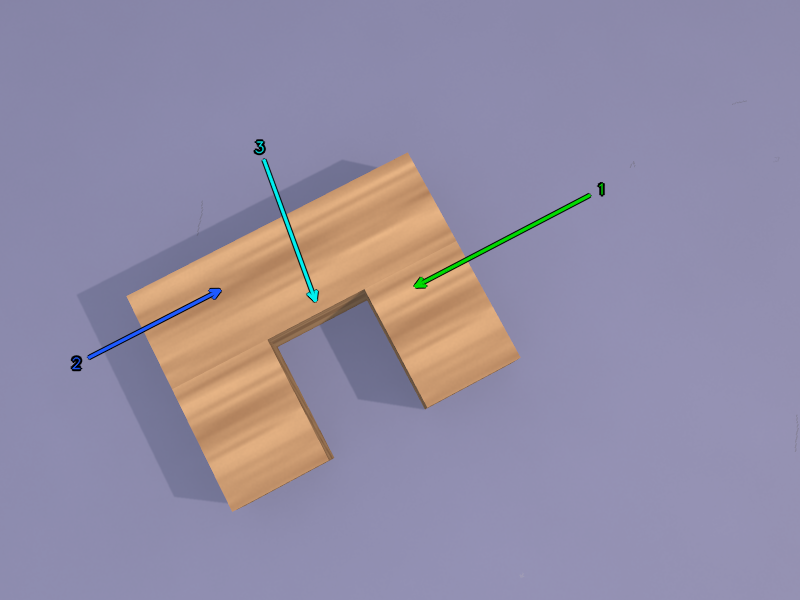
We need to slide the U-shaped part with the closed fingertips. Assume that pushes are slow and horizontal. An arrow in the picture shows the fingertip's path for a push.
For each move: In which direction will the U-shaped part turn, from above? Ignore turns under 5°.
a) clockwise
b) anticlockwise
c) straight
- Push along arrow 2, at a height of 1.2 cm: a
